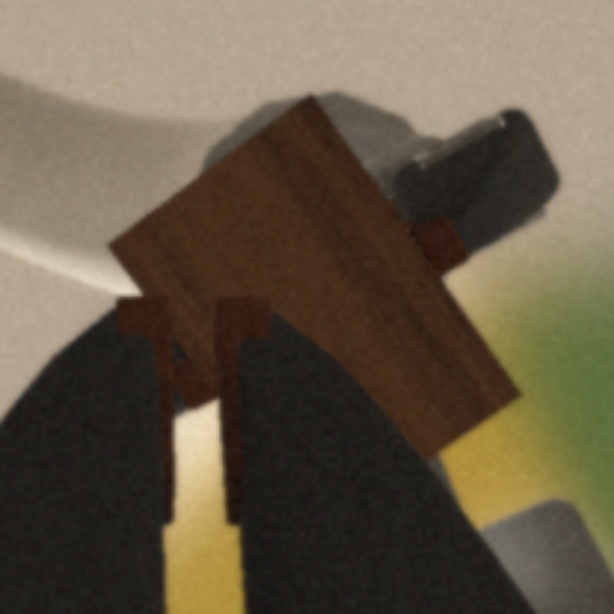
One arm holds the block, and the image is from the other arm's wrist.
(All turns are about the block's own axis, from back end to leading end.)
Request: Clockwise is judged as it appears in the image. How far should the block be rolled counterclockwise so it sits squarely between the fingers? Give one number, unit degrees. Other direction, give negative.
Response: -6.6

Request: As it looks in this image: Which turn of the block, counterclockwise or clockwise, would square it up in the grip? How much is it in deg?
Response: Clockwise, 6.6°

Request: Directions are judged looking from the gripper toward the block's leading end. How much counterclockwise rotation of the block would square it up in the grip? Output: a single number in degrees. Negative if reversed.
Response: 6.6

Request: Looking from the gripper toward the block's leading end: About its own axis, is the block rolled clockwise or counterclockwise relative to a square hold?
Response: Clockwise
